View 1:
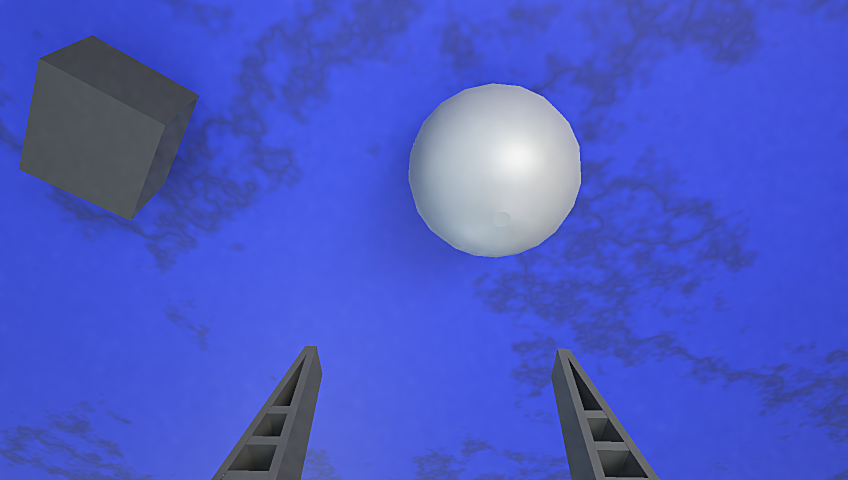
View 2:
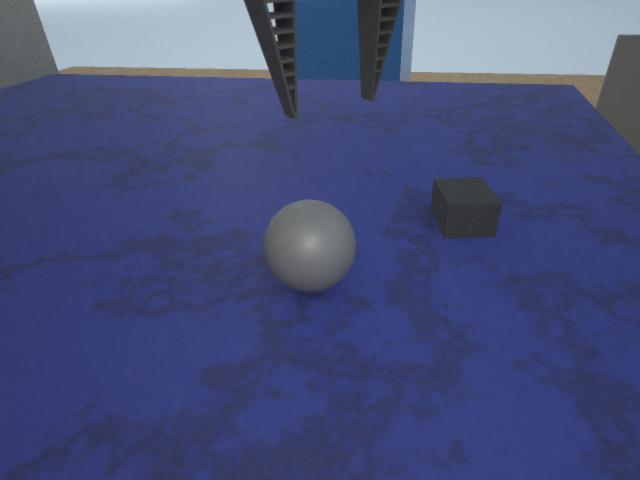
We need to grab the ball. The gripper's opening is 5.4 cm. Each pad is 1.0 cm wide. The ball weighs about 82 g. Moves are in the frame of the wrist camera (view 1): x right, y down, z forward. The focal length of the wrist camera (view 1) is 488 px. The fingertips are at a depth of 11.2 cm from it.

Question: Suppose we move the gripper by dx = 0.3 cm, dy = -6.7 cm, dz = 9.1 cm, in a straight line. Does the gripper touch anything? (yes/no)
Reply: yes

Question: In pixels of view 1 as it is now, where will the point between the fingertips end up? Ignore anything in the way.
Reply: [437, 147]

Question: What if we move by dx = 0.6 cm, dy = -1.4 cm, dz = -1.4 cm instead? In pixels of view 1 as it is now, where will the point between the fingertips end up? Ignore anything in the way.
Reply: [466, 309]

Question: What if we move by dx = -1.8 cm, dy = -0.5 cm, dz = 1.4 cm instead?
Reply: [366, 327]
